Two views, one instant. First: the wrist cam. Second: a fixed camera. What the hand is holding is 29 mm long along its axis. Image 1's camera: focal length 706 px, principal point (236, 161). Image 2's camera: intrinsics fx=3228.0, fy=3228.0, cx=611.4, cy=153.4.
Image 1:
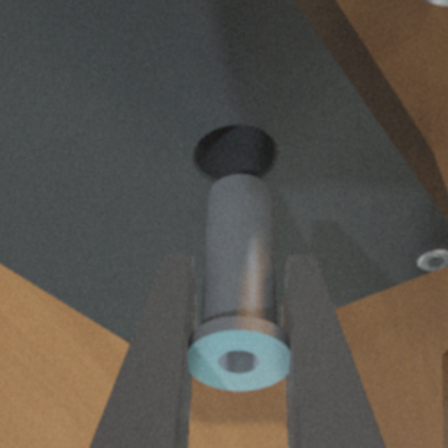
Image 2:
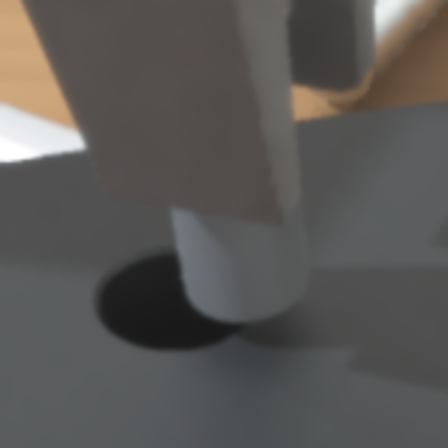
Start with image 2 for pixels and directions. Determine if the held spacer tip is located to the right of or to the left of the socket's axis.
right

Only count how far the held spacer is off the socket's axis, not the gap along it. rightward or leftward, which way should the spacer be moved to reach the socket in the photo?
leftward

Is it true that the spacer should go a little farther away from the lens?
Yes

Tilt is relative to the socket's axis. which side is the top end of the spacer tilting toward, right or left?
left

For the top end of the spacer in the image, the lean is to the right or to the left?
left

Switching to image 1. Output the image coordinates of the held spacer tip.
(240, 197)

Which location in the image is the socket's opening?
(235, 156)

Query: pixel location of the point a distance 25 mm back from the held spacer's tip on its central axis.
(239, 335)

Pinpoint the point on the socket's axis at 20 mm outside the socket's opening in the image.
(246, 265)

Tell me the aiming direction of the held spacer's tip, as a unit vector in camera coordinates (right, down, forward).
[0.01, -0.66, 0.75]

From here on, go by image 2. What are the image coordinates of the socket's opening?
(176, 297)

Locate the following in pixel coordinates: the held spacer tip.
(248, 278)

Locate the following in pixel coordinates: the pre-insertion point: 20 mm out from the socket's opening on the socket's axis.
(168, 94)

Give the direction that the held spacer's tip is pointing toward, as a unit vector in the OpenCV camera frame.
[0.05, 0.76, 0.65]

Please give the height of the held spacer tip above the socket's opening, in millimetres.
3.2 mm

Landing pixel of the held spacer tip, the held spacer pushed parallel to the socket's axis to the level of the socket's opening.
(249, 309)

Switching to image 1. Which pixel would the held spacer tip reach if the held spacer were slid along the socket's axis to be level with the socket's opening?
(238, 182)
